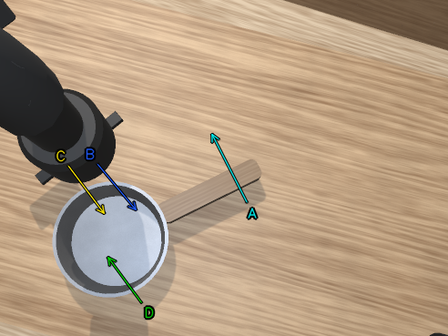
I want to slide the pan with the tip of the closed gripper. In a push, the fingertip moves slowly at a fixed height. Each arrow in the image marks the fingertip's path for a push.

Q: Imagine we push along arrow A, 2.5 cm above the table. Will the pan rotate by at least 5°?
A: Yes
